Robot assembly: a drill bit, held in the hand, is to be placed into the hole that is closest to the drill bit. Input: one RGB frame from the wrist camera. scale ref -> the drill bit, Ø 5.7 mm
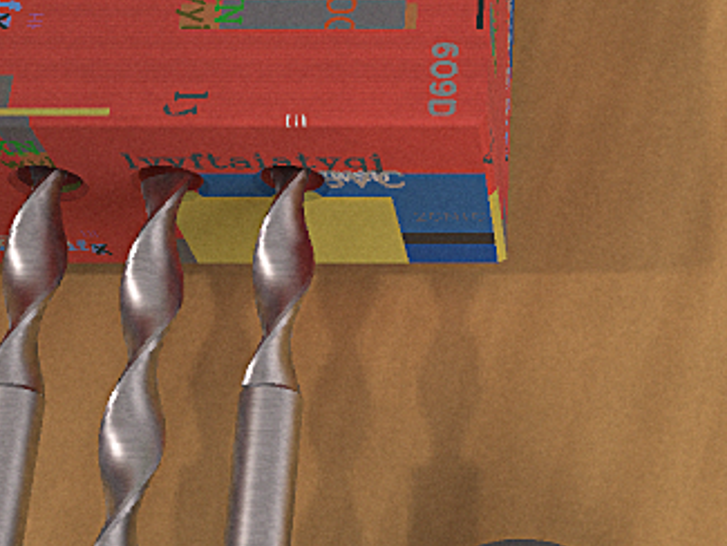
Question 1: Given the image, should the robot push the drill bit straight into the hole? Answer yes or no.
No. Move the drill bit 0.8 mm away from the camera. Then push it straight in.
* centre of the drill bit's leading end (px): [167, 180]
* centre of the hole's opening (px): [170, 183]
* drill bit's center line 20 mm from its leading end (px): [140, 379]
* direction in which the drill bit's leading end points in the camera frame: [0.00, -0.90, 0.43]

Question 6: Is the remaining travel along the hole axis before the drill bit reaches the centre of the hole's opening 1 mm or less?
yes
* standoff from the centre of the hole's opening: 0.2 mm
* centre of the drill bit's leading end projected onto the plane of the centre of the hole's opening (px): [167, 179]
